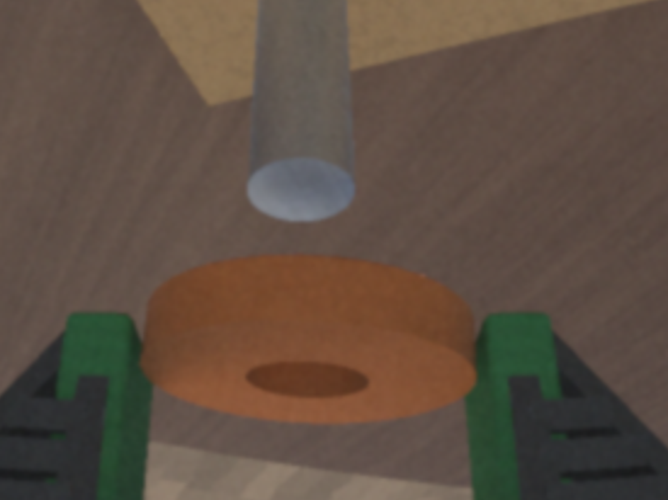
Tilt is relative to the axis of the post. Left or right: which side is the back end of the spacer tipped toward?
Left

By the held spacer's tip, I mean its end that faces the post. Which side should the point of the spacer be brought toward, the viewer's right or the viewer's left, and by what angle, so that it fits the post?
The viewer's left, 3°

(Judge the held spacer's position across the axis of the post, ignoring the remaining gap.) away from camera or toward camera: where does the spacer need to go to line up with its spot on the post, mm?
toward camera, 1.6 mm

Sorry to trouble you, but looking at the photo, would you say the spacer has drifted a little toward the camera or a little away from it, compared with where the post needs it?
away

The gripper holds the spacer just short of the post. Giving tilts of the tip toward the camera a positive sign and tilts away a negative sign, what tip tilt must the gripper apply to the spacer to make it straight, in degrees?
-6°

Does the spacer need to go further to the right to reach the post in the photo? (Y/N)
N

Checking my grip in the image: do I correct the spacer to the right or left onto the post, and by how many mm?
Left, 0.9 mm

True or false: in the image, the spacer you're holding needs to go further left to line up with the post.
True
